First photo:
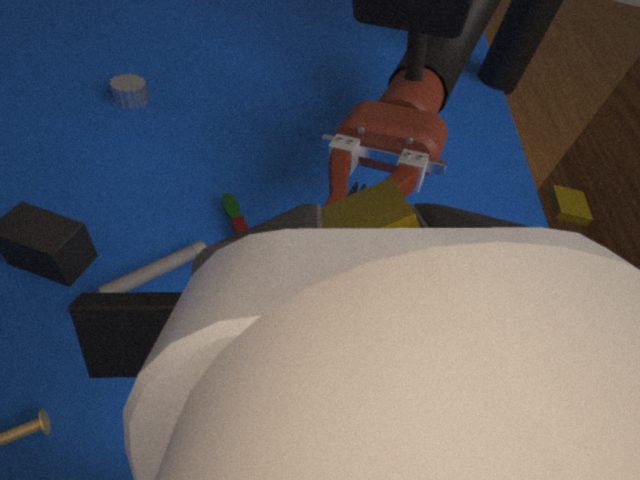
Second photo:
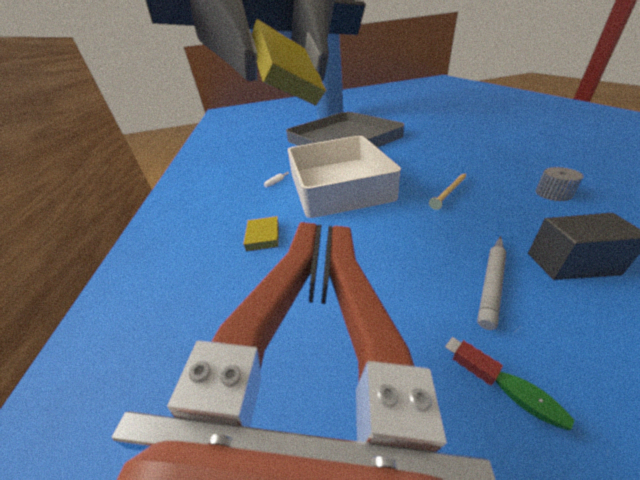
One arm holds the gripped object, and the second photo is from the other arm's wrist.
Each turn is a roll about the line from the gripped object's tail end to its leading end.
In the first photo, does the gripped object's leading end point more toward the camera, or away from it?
away

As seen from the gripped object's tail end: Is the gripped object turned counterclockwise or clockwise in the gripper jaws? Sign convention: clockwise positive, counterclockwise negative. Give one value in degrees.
-25

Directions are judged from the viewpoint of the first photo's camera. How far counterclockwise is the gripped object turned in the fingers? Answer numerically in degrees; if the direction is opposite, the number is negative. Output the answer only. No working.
+25

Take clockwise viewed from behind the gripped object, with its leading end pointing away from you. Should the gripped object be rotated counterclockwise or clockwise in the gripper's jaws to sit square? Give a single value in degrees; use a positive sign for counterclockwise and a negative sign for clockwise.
-25
